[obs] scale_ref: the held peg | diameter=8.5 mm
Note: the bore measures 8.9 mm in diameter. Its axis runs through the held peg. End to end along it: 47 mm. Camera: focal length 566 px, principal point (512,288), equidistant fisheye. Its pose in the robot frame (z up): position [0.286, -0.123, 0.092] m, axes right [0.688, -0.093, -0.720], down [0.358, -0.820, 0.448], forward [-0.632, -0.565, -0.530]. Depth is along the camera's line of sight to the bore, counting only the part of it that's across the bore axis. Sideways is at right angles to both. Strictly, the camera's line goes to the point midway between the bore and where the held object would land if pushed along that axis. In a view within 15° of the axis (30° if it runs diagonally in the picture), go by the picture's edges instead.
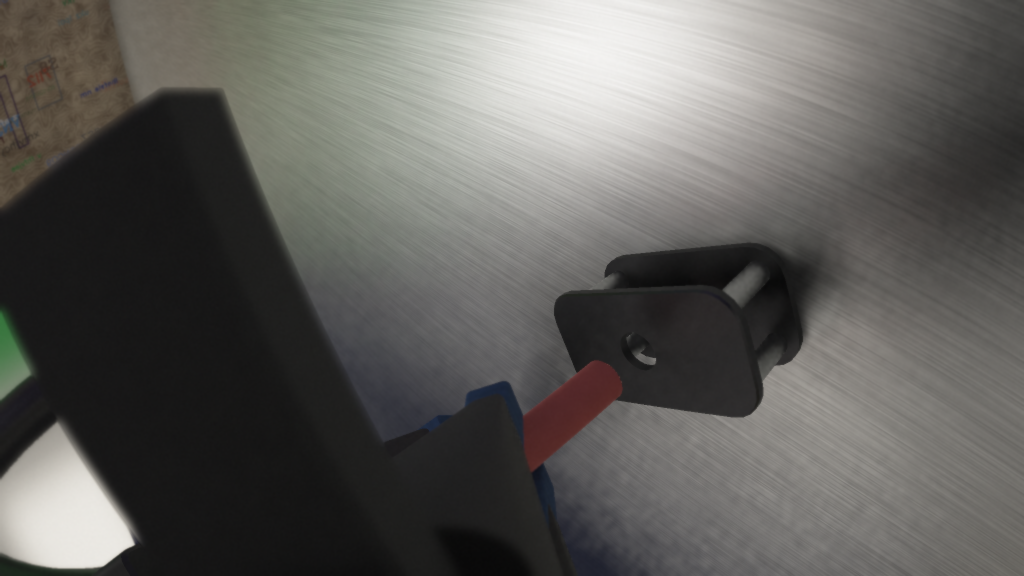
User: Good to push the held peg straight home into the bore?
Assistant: Yes. It's lined up and straight, so slide it straight in.
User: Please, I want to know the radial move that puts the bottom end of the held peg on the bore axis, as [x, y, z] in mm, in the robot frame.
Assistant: [0.0, -0.1, 0.0]
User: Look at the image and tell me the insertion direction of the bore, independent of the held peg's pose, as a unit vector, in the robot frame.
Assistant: [0.00, 0.00, -1.00]
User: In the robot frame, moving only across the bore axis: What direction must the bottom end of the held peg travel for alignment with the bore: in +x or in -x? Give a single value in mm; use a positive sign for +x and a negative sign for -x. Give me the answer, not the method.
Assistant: 0.0
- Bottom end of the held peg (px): (606,377)
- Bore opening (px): (637,351)
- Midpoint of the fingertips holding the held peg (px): (512,444)
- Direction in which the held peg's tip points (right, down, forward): [0.72, -0.45, 0.53]
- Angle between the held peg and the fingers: 50°
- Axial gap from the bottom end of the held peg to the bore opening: 9.9 mm
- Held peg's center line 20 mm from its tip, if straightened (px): (532,439)
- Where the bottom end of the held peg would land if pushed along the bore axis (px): (637,351)
